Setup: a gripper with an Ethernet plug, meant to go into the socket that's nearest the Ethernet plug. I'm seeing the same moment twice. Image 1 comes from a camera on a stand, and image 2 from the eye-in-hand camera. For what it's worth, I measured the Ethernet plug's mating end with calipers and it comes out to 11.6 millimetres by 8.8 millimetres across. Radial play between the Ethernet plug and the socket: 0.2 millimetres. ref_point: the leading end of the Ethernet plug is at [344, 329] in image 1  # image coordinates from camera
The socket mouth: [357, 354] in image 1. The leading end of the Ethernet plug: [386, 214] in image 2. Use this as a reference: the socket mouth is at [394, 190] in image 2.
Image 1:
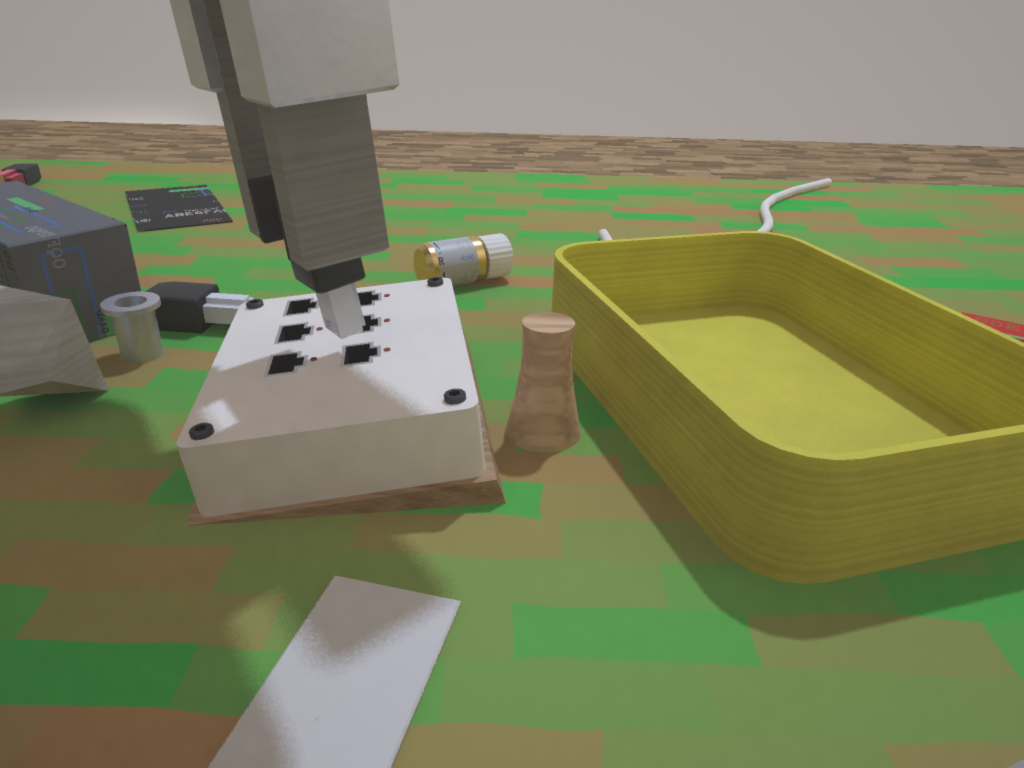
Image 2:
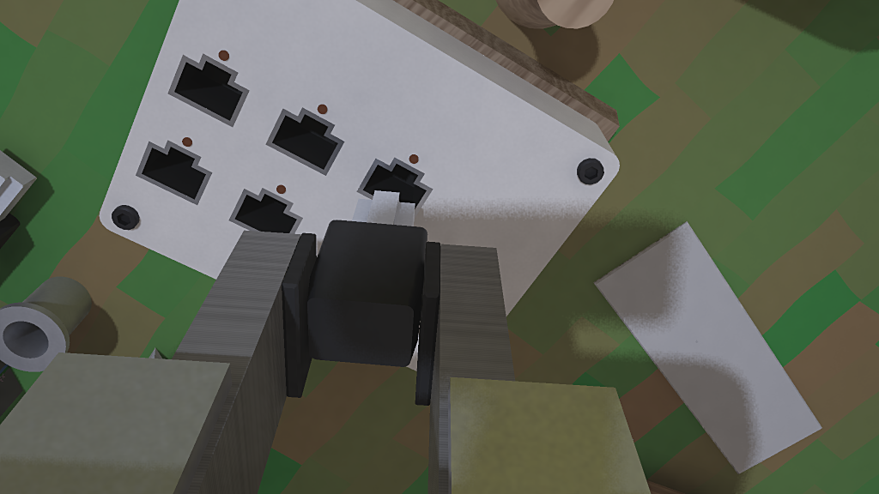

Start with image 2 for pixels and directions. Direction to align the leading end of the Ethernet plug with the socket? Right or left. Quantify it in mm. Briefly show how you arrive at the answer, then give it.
Tip at [386, 214], socket at [394, 190]
Gap along the axis ≈ 7.9 mm
Pushed straight in, it lands at [389, 198]
Its miss has a component of 4.1 px left
Scale that way ≈ 4.62 px/mm
Offset = 4.1 / 4.62 = 0.9 mm
So: 0.9 mm right
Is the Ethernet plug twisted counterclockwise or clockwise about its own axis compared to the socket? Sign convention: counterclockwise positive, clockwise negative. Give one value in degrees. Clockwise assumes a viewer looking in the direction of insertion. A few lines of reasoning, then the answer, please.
Across its tip, its midline runs from [358, 212] to [414, 216]
Matched to the socket, that would run from [361, 201] to [410, 227]
So it's rolled about 26° counterclockwise
So: 26
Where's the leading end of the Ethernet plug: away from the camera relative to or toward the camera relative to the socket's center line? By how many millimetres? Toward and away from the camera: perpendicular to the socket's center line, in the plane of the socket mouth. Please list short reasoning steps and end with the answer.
Image 2: tip at [386, 214], socket at [394, 190]
Image 1: tip at [344, 329], socket at [357, 354]
Let g be the gap along the axis, d the offset away from image 2's camera, and s the offset to the right in image 2
s ≈ -0.9 mm
In image 2 it looks 5.2 mm out along the axis: 0.42 g + 0.91 d + 0.01 s = 5.2
In image 1 it looks 7.3 mm out along the axis: 0.91 g - 0.1 d - 0.41 s = 7.3
Solving: g = 7.8 mm, d = 2.1 mm
So: 2.1 mm away
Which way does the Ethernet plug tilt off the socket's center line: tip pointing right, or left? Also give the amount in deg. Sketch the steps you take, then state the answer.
Tip at [386, 214]
30 mm back along its center line: [367, 301]
If it were straight, that would be at [372, 293]
The difference has a component of 4.3 px left
At about 5.94 px/mm, that's 4.3 / 5.94 = 0.7 mm
Its back end leans asin(0.7 / 30) = 1° that way, so its tip points right
So: 1 degree right
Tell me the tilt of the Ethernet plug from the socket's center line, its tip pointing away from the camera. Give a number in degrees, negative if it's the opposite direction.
-3
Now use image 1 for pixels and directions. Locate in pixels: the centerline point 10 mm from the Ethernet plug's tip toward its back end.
[335, 296]
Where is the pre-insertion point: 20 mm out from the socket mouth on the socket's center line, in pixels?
[344, 287]
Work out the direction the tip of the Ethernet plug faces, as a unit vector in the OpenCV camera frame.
[0.14, 0.87, 0.47]
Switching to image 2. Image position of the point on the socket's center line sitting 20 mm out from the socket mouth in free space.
[387, 233]
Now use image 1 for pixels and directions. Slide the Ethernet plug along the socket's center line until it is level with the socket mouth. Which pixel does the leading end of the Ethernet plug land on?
[349, 354]
